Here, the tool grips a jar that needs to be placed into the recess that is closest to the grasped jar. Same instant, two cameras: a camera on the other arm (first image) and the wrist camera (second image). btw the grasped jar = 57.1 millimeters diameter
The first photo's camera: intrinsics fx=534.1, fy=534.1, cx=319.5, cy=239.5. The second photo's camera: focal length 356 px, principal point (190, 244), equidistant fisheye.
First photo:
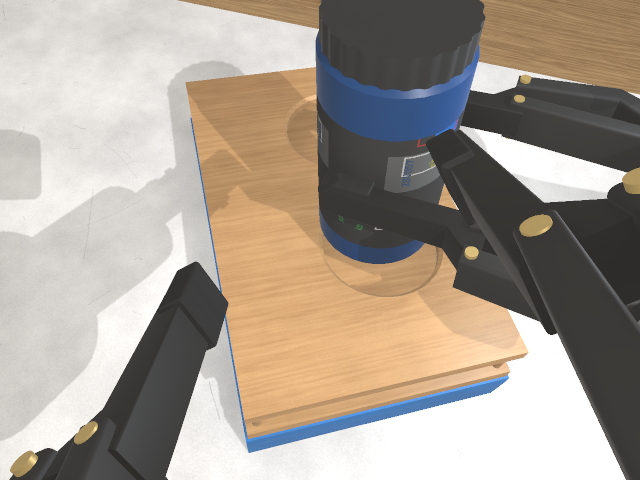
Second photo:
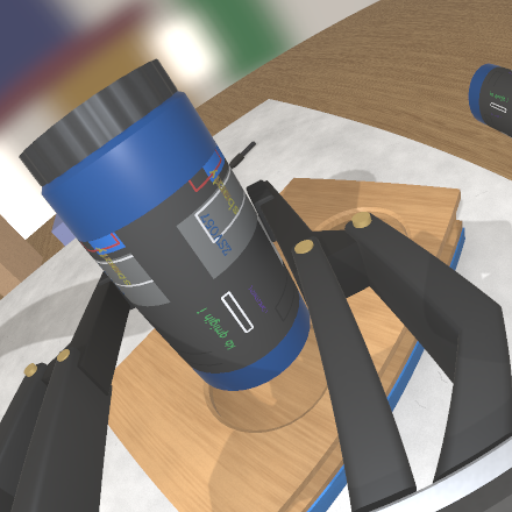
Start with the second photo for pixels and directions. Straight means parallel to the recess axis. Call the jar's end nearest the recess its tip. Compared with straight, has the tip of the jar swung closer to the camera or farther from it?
closer

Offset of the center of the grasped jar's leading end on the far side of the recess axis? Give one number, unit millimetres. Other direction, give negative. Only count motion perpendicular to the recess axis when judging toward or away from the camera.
5.7

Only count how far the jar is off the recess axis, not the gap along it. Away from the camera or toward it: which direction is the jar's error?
Away from the camera.

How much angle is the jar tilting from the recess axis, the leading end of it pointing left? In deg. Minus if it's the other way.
-1
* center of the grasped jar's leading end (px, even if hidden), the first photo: (375, 218)
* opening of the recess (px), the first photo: (381, 241)
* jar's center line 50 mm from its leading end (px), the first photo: (383, 149)
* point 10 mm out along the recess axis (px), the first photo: (384, 231)
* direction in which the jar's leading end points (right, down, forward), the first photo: [0.01, 0.56, 0.83]
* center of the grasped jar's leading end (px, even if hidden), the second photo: (251, 338)
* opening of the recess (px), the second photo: (265, 367)
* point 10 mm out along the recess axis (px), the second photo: (258, 356)
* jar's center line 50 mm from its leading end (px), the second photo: (194, 258)
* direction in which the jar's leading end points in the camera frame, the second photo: [0.52, 0.74, 0.43]
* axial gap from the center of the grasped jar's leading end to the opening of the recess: 16.7 mm
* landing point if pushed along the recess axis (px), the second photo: (264, 357)
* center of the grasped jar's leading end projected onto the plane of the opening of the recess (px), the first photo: (370, 237)
